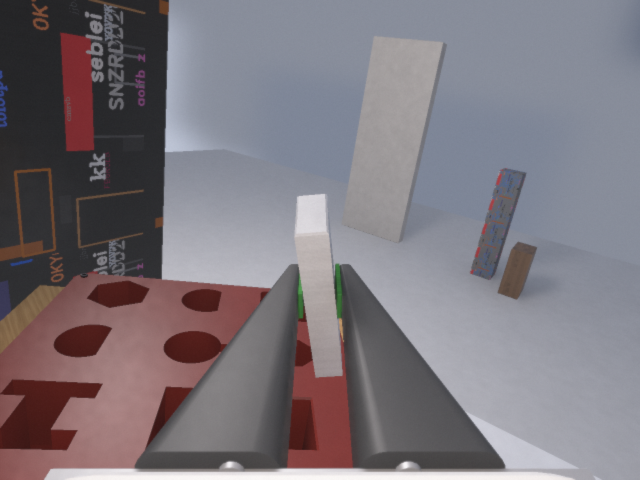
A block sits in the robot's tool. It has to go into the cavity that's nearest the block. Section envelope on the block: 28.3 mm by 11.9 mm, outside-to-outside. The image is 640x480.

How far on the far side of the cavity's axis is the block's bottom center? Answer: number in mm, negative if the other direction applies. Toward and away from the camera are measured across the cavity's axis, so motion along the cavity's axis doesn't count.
4.0

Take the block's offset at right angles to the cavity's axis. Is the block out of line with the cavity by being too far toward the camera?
No

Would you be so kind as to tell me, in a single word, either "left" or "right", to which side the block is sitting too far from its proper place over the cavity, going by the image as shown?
right

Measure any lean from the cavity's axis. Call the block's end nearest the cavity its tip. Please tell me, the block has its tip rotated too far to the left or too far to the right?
Too far to the right.

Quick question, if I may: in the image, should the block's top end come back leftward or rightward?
It should come back 12° rightward.

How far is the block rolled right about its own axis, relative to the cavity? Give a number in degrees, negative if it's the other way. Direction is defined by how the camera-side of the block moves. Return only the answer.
-5

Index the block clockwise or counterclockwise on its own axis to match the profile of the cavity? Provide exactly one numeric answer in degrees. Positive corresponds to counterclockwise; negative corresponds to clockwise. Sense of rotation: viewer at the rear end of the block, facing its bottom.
5

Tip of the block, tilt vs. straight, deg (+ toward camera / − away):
-16°

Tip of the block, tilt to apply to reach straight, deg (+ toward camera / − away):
16°

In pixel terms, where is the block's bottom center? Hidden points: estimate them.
[328, 352]

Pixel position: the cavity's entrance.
[297, 421]

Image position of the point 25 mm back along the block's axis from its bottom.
[323, 313]

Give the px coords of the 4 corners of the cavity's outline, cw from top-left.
[279, 397], [310, 398], [317, 448], [280, 447]

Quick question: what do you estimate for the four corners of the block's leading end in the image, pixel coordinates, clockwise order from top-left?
[317, 332], [338, 330], [340, 375], [317, 377]

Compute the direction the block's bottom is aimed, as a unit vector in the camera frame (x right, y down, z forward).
[0.09, 0.82, 0.56]

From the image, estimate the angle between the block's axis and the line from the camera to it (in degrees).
41

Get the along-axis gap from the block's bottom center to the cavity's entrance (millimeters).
39.1

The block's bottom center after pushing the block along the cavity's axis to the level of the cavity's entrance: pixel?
[316, 418]
